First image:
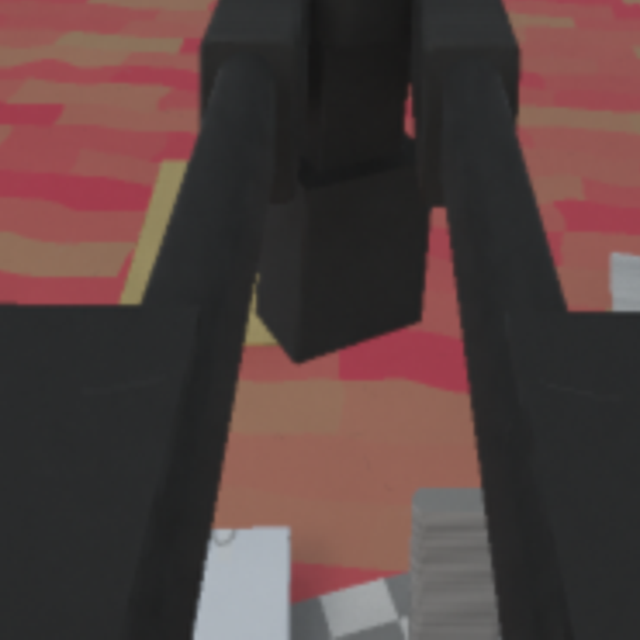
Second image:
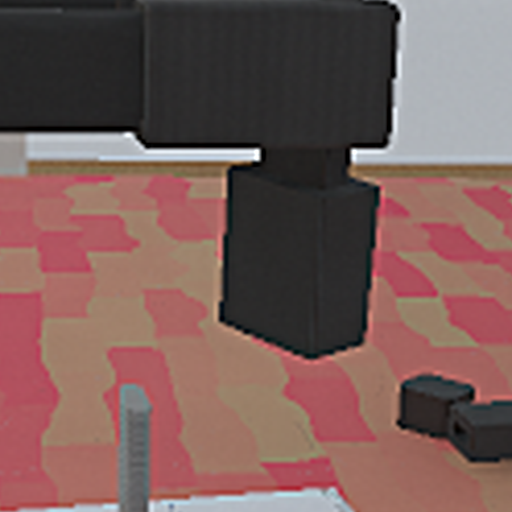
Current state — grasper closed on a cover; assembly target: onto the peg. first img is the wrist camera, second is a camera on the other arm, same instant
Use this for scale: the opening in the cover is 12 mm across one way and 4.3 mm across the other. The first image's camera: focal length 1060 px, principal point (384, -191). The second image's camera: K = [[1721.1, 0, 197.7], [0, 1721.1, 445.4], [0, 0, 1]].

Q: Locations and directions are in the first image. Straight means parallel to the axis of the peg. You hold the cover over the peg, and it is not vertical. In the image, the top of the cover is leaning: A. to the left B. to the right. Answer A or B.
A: B
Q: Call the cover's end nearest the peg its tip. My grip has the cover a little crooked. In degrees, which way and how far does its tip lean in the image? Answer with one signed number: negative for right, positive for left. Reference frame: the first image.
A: 3°
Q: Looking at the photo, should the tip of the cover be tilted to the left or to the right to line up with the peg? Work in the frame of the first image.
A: To the right.
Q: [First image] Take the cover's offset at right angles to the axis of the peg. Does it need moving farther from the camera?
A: No.
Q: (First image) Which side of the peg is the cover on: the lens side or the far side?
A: the far side
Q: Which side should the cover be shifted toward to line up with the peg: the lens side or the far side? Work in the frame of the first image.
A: the lens side
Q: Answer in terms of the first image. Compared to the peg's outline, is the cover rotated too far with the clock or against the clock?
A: against
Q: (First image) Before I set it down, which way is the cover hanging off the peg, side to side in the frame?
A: Left
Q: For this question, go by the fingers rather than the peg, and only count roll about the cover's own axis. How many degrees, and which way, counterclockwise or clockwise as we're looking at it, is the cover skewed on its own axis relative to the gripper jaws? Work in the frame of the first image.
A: 32 degrees counterclockwise
